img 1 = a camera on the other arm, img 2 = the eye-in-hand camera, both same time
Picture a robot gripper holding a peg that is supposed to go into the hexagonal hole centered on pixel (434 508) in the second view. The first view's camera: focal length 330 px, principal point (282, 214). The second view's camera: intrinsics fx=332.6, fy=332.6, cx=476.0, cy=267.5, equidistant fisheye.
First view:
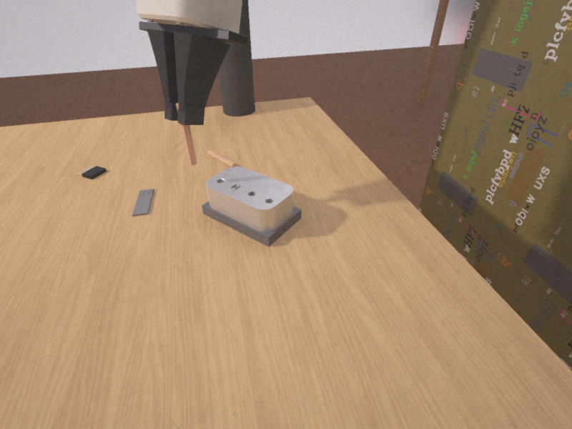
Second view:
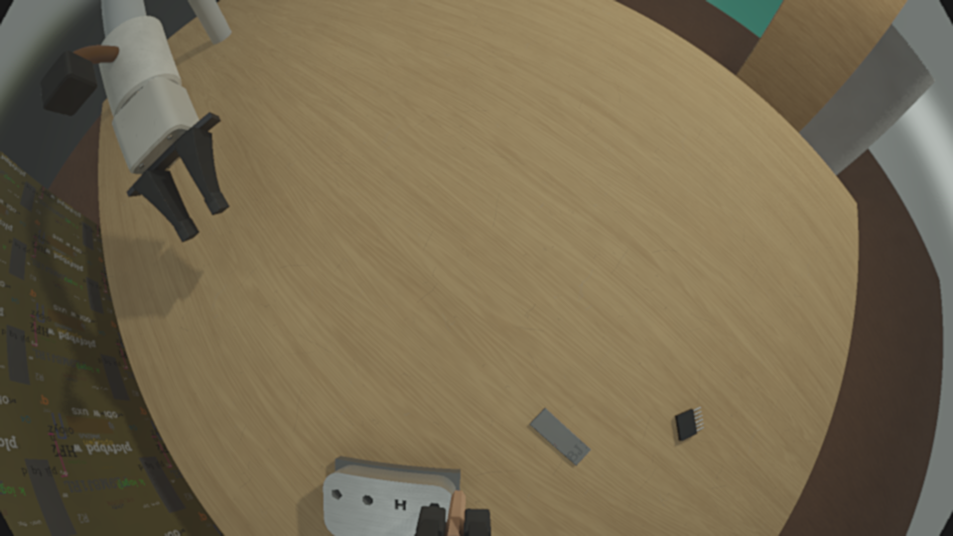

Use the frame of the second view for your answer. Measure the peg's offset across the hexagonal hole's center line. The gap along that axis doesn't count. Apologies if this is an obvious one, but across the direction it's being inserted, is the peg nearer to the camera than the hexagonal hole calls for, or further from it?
nearer

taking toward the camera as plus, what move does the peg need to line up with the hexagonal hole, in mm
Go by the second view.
-19 mm

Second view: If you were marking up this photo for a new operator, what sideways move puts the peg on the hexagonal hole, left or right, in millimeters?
Left, 11 mm

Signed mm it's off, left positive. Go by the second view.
-11 mm

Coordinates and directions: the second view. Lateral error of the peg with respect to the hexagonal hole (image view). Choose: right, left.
Right
